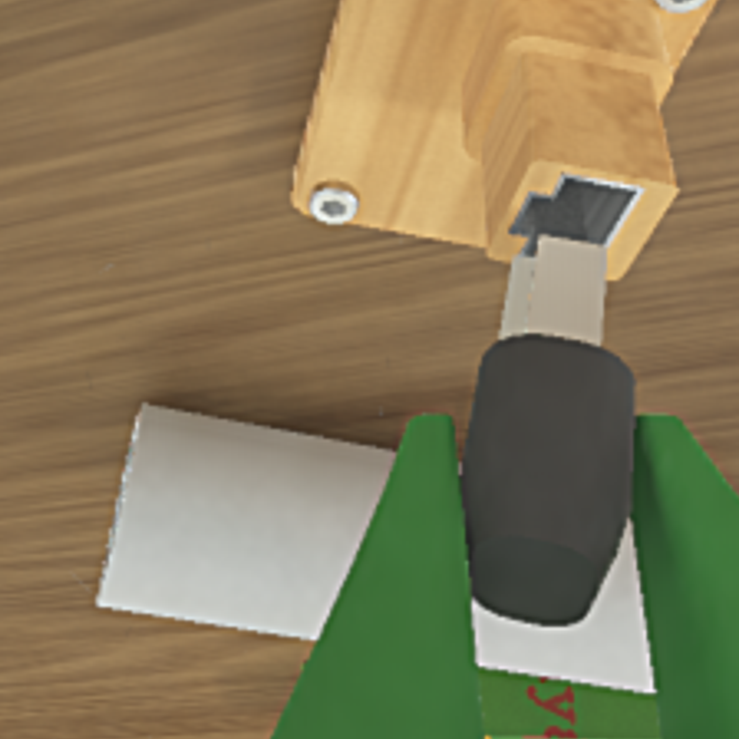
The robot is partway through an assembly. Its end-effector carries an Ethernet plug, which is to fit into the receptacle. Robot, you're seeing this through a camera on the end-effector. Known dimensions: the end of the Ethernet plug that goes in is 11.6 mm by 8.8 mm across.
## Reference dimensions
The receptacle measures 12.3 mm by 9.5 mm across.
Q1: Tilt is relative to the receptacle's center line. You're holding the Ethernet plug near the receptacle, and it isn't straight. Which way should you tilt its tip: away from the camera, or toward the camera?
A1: toward

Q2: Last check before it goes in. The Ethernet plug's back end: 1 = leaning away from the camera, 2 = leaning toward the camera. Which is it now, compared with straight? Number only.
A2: 2

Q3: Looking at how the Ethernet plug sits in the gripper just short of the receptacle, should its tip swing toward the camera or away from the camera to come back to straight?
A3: Its tip should swing 8.9° toward the camera.

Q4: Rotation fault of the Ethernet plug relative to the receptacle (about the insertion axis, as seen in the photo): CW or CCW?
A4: CCW

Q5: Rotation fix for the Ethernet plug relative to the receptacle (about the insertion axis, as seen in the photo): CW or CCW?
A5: CW

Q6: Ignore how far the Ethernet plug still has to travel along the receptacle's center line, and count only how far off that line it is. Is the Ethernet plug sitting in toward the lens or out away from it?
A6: out

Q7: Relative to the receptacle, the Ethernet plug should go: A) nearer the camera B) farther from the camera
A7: A

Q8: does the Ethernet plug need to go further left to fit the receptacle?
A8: no

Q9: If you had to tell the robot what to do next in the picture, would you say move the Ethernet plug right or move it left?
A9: I'd say move it right.

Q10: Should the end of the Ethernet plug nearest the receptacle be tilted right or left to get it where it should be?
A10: left

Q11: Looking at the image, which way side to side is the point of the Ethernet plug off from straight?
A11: Right

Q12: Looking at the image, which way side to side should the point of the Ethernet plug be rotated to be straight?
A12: Left
